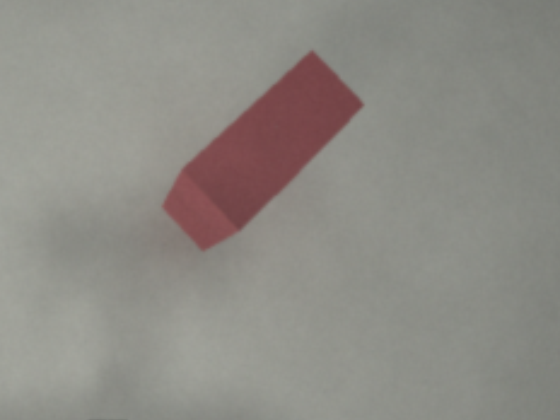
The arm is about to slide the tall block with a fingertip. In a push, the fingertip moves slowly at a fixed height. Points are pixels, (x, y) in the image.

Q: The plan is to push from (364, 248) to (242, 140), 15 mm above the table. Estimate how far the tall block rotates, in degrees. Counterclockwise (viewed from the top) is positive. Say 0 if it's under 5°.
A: 23
